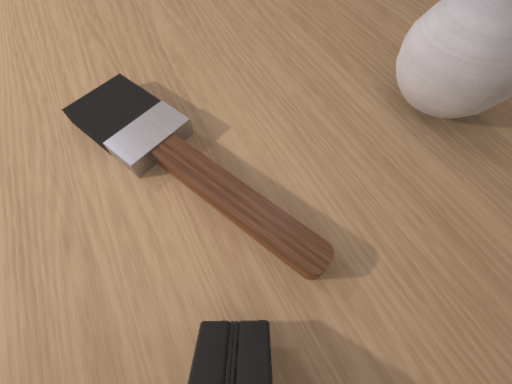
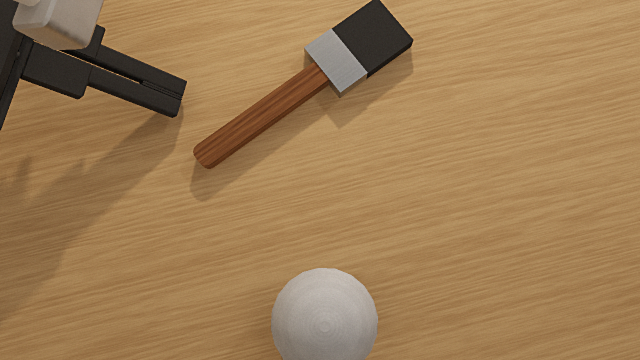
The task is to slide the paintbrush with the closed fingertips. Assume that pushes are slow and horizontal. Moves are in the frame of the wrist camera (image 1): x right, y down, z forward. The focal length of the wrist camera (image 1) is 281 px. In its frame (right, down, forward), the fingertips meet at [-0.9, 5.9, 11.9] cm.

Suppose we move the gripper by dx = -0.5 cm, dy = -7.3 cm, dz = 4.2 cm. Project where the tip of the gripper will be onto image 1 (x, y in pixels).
[231, 167]

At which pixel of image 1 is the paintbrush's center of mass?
[168, 150]

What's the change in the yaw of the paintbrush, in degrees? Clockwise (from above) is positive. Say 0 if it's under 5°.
-21

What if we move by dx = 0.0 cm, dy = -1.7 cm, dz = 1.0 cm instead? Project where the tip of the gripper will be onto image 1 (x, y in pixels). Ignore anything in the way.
[236, 282]

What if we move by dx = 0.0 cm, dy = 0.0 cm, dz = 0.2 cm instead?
[235, 328]

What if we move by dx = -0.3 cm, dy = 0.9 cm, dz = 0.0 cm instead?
[228, 351]
